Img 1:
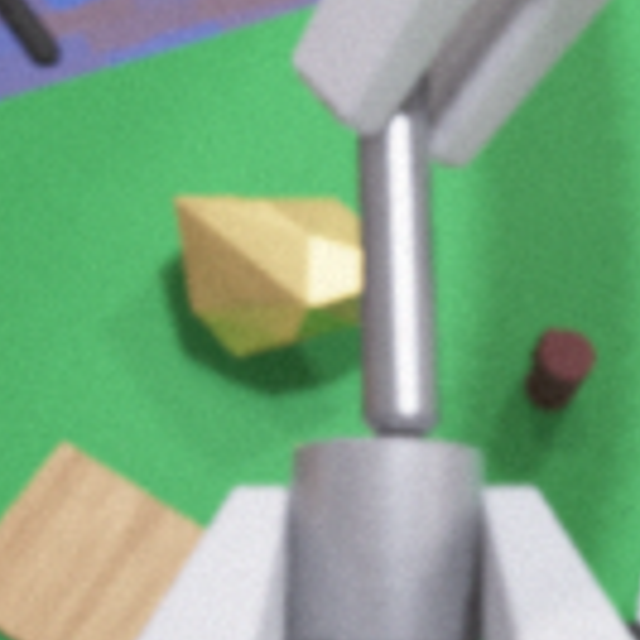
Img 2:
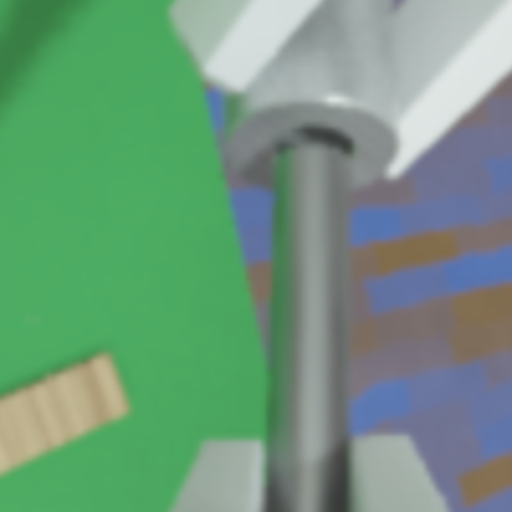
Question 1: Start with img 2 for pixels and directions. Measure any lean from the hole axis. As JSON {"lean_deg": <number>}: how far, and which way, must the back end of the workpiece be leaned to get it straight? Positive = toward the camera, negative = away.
{"lean_deg": 6}

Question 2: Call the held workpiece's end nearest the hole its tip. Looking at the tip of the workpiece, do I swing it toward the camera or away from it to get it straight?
Away

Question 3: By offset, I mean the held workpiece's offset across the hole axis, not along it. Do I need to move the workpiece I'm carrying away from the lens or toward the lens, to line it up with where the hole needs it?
I need to move it away from the lens.

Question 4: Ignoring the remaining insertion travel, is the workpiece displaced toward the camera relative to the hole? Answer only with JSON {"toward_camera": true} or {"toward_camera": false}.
{"toward_camera": true}

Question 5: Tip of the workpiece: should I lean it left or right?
Left.
